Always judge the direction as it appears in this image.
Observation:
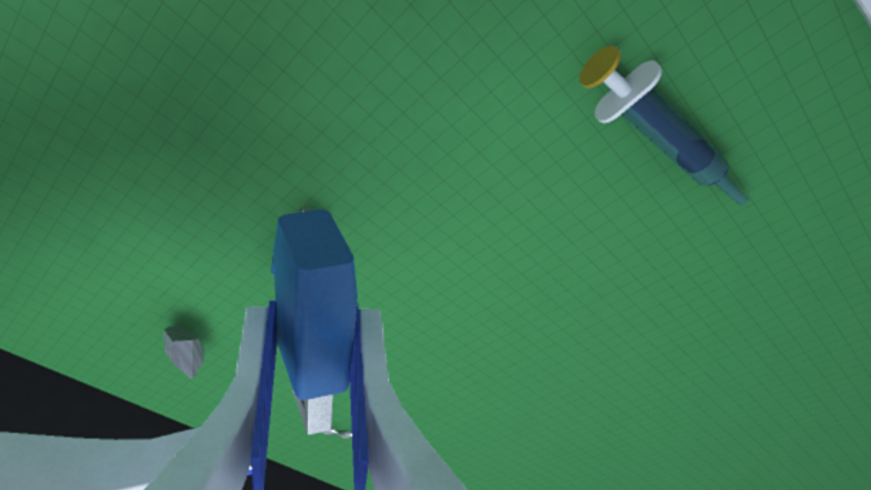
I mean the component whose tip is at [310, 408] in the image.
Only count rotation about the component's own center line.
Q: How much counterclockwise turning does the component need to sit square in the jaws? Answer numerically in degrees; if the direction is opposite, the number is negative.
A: -17
